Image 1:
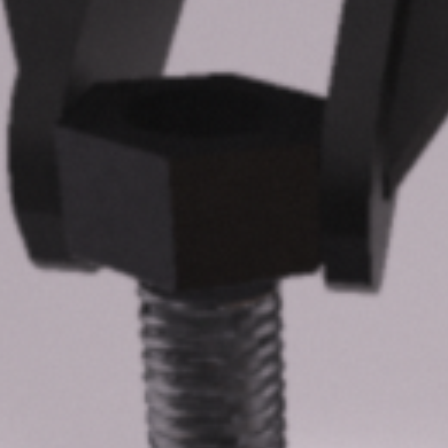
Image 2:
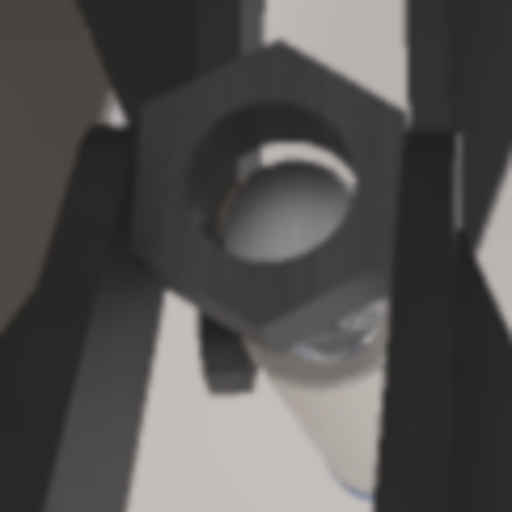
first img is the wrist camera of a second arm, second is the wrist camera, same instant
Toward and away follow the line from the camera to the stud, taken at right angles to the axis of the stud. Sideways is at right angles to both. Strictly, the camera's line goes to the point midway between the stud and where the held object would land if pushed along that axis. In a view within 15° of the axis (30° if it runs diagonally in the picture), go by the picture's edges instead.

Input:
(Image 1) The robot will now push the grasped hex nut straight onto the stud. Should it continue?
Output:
Yes. It's lined up and straight, so push it straight on.
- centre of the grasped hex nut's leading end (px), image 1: [208, 239]
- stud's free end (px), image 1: [209, 272]
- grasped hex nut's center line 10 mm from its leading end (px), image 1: [201, 114]
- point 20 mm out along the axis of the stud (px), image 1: [195, 14]
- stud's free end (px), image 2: [291, 226]
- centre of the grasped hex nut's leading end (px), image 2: [286, 217]
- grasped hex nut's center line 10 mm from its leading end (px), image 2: [270, 180]
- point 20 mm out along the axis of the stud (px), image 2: [258, 150]
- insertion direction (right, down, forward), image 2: [-0.08, 0.33, 0.94]
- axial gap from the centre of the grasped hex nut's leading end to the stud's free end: 2.8 mm
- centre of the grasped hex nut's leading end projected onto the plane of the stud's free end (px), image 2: [290, 226]
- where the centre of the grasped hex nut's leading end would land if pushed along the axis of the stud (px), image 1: [210, 272]
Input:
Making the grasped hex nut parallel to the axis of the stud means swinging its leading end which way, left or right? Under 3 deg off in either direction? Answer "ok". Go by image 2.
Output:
ok
